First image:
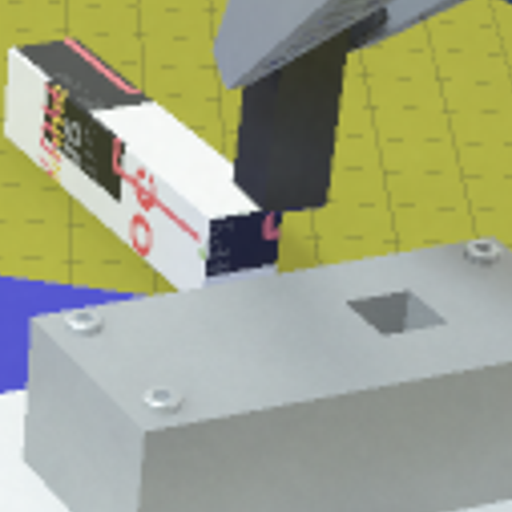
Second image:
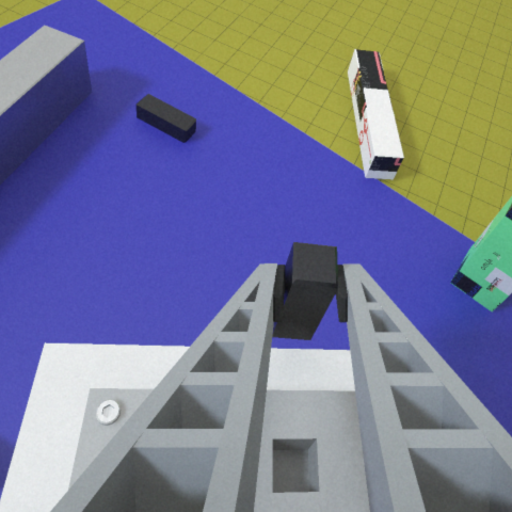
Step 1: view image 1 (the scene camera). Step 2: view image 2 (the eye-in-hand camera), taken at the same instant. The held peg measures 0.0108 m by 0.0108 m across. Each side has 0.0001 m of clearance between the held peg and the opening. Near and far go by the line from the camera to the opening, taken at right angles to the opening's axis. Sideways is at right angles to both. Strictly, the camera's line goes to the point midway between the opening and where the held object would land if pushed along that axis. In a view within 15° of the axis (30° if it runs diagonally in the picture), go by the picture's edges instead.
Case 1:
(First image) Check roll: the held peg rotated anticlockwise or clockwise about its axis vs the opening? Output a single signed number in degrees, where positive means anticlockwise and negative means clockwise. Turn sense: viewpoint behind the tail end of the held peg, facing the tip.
-2.9

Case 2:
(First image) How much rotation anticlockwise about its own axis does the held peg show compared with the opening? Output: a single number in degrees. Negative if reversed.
-2.9

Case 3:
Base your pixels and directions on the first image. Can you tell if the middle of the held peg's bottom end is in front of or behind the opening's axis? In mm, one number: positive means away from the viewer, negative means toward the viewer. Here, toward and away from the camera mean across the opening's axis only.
+28.2

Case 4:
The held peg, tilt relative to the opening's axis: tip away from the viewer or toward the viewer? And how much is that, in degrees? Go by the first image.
0.2° toward

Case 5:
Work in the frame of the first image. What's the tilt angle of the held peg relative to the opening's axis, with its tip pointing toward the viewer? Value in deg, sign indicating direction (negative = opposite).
+0.2

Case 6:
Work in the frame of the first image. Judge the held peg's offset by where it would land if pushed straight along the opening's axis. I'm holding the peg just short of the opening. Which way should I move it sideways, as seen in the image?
Right.

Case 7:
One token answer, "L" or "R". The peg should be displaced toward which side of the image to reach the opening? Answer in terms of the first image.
R
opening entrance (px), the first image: (396, 312)
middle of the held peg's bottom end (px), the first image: (278, 198)
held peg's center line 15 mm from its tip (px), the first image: (290, 105)
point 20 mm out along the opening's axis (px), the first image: (413, 184)
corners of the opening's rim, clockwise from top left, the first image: (344, 302), (409, 290), (449, 323), (383, 335)
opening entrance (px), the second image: (295, 464)
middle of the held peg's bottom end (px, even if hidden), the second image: (291, 320)
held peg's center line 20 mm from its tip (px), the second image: (305, 288)
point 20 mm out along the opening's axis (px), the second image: (311, 444)
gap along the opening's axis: 2.8 mm
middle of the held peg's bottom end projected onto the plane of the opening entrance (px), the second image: (289, 324)
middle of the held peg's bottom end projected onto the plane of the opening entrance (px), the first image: (277, 215)
